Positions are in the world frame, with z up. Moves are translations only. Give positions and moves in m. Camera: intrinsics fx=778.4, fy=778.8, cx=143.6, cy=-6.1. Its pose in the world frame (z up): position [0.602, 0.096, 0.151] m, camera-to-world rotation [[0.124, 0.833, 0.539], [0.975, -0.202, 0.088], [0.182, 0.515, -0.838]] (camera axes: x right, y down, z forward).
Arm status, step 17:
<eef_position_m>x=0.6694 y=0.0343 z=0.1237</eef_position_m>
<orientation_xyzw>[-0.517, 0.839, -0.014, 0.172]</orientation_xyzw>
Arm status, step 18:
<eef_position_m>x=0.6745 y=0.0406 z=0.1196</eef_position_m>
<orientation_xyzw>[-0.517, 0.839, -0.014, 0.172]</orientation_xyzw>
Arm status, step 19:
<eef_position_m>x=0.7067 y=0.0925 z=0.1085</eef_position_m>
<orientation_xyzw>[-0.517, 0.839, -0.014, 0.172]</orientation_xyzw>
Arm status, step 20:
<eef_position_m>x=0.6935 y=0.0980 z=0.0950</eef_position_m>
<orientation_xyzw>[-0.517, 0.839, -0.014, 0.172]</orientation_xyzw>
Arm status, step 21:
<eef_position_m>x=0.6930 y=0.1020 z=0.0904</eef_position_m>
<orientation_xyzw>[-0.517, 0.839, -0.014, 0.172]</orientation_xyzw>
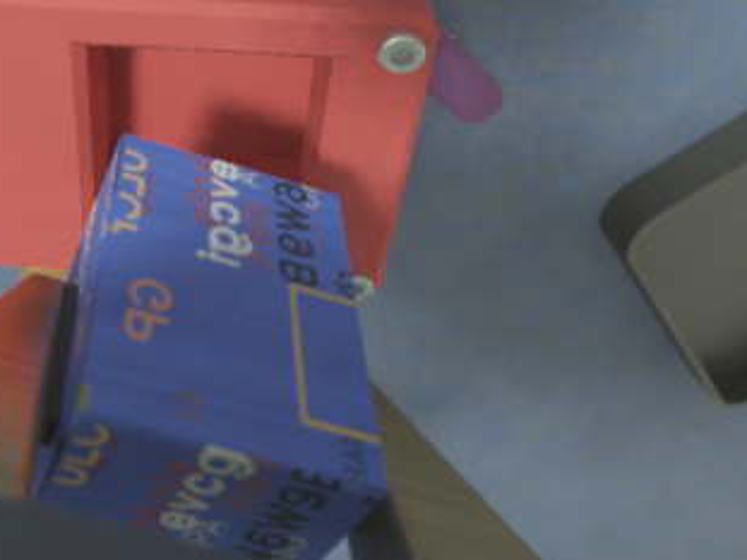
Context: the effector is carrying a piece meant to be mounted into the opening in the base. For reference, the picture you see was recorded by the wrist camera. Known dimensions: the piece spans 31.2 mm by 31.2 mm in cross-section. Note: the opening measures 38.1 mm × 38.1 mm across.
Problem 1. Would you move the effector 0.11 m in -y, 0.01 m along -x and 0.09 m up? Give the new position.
x=0.6830 y=-0.0080 z=0.1804

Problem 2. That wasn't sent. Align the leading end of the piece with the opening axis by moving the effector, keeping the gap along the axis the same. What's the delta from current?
x=-0.0009 y=0.0006 z=0.0001
